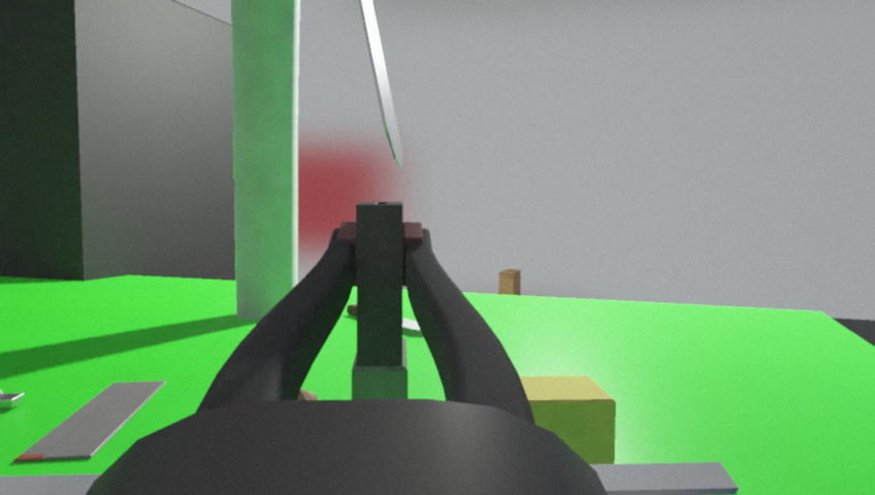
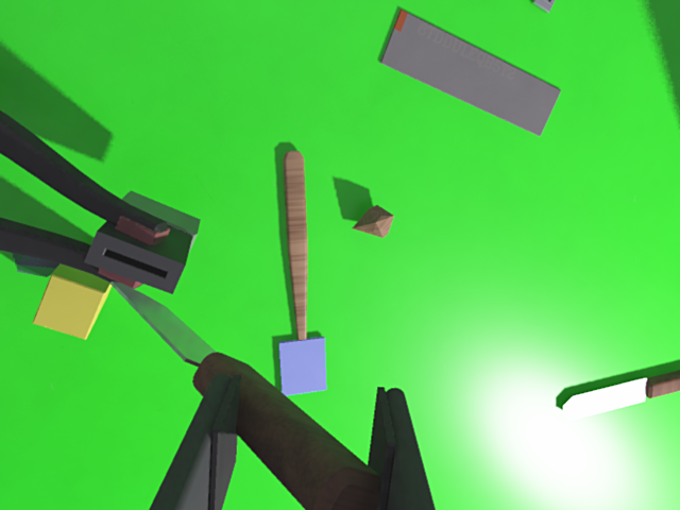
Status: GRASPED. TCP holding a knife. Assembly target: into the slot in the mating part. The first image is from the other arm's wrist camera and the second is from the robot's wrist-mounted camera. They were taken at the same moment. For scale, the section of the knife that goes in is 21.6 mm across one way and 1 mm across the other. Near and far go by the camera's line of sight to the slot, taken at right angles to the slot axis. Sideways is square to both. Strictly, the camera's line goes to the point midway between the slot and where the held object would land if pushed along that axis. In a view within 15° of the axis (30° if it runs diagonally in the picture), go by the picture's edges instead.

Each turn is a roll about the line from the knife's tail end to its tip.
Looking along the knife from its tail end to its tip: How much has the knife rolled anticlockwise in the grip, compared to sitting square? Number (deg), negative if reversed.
-31
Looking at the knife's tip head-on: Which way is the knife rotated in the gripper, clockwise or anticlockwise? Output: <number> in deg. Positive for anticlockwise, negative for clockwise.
31
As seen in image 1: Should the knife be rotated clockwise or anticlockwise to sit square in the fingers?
Clockwise
